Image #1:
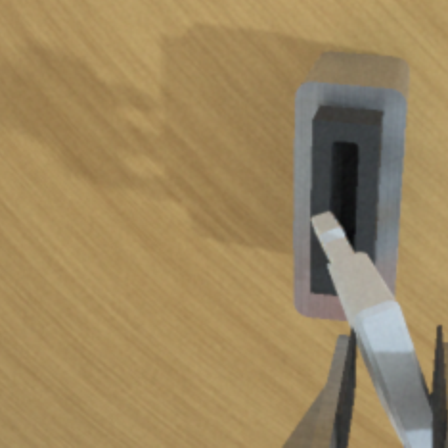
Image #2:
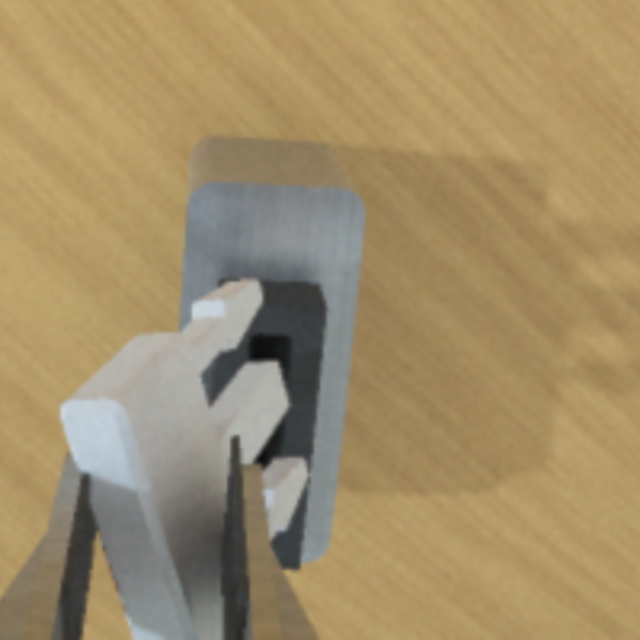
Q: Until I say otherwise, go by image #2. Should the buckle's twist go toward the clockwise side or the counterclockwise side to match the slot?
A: clockwise

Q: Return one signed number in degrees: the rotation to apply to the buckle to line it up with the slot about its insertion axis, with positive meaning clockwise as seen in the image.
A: 17.7

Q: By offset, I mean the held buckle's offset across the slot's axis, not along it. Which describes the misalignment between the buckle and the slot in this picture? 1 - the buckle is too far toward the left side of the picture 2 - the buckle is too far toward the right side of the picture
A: 2

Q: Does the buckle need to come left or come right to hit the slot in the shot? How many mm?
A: Left, 2 mm

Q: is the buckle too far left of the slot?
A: no

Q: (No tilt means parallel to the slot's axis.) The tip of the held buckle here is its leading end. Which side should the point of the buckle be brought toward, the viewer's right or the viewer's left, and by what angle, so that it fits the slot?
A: The viewer's left, 20.4°

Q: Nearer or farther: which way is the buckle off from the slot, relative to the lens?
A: Nearer

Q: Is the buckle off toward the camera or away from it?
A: toward

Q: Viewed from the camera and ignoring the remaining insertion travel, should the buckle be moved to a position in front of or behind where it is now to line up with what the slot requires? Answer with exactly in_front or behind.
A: behind

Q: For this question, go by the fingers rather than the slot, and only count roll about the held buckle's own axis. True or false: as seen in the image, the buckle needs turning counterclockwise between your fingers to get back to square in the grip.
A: False

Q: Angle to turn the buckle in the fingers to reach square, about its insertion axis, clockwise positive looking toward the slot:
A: +18.4°

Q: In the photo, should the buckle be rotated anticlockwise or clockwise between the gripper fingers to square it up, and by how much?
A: It should be rotated 18.4° clockwise between the fingers.
